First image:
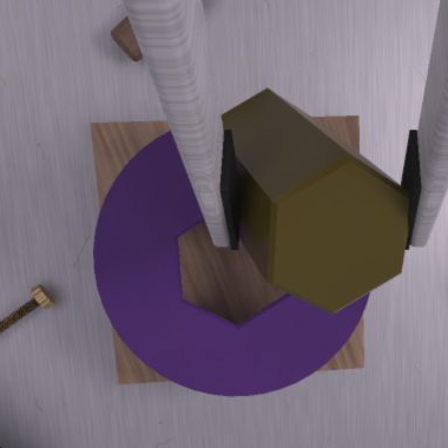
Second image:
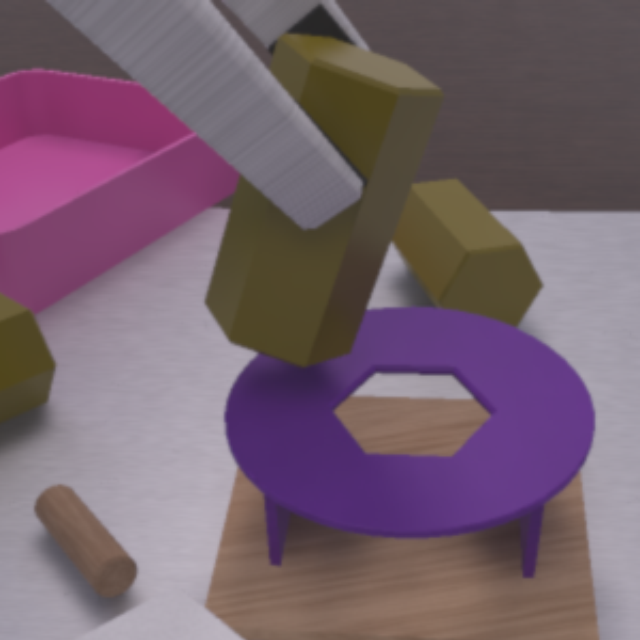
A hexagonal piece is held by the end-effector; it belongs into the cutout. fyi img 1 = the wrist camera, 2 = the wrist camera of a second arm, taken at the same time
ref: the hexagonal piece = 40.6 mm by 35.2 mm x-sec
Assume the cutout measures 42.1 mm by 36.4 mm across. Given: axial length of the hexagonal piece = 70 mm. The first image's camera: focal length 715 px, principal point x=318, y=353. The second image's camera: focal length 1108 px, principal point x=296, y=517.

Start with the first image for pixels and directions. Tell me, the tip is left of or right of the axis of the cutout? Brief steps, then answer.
Tip at x=263, y=154, cutout at x=233, y=266
Gap along the axis ≈ 14.8 mm
Pushed straight in, it lands at x=261, y=156
Its miss has a component of 29.8 px right
Scale that way ≈ 2.97 px/mm
Offset = 29.8 / 2.97 = 10.0 mm
Answer: Right
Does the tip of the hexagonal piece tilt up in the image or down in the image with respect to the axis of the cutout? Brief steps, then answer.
Tip at x=263, y=154
50 mm back along its center line: x=314, y=210
If it were straight, that would be at x=273, y=146
The difference has a component of 63.7 px down in the image
At about 4.09 px/mm, that's 63.7 / 4.09 = 15.6 mm
Its tail end leans asin(15.6 / 50) = 18° that way, so its tip points up in the image
Answer: Up
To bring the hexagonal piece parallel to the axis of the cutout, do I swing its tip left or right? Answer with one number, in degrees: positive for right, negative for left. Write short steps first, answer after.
Tip at x=263, y=154
50 mm back along its center line: x=314, y=210
If it were straight, that would be at x=273, y=146
The difference has a component of 41.7 px right
At about 3.95 px/mm, that's 41.7 / 3.95 = 10.6 mm
Its tail end leans asin(10.6 / 50) = 12° that way, so its tip points left
Answer: 12
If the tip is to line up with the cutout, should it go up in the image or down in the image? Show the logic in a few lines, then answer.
Tip at x=263, y=154, cutout at x=233, y=266
Gap along the axis ≈ 14.8 mm
Pushed straight in, it lands at x=261, y=156
Its miss has a component of 110.3 px up in the image
Scale that way ≈ 3.01 px/mm
Offset = 110.3 / 3.01 = 36.6 mm
Answer: Down
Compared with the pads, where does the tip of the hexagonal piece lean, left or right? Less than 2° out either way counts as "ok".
Left
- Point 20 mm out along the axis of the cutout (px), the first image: x=234, y=273
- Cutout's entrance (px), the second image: x=411, y=408
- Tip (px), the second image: x=276, y=332
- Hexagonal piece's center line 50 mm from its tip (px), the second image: x=335, y=146
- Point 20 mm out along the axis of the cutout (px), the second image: x=413, y=343
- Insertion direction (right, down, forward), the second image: [0.05, 0.73, 0.68]
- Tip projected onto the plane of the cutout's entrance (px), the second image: x=279, y=378
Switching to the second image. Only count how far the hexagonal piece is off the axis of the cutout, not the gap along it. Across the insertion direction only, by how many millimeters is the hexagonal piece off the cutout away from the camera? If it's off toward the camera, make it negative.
+14.8 mm
